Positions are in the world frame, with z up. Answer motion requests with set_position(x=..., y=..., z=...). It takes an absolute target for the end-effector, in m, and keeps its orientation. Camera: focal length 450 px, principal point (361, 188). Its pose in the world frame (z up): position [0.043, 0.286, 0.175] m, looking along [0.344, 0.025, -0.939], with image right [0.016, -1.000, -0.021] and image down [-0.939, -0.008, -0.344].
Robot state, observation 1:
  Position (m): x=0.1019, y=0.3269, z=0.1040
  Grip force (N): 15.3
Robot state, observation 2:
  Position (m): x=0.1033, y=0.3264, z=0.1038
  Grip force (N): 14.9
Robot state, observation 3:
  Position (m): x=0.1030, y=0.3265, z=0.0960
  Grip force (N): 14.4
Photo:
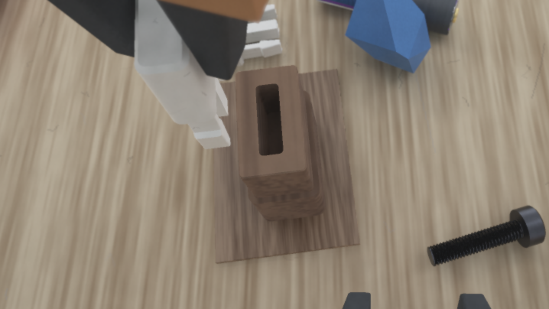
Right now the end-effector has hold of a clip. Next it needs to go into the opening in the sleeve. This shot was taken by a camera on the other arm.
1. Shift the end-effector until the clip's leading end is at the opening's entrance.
set_position(x=0.1139, y=0.3181, z=0.0716)
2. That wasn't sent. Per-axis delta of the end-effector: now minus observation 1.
x=0.0011, y=-0.0004, z=-0.0080
